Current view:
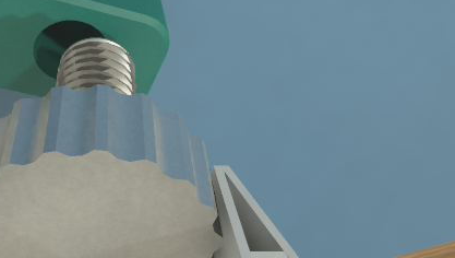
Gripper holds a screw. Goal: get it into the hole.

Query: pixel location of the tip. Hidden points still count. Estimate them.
(96, 66)

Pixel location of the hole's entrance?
(70, 52)

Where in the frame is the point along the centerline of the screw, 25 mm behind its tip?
(93, 136)

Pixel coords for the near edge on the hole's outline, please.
(70, 20)

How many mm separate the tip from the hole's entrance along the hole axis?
6.5 mm

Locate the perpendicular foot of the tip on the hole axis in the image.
(70, 66)

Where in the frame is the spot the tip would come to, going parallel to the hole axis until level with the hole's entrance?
(96, 52)

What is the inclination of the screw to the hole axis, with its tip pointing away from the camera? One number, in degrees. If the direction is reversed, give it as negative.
0

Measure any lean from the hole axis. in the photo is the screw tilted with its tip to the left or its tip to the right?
right

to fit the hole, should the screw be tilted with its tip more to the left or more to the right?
left

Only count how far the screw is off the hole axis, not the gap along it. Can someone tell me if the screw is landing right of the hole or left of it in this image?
It's landing right of it.

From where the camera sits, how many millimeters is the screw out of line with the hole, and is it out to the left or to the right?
6.8 mm, to the right
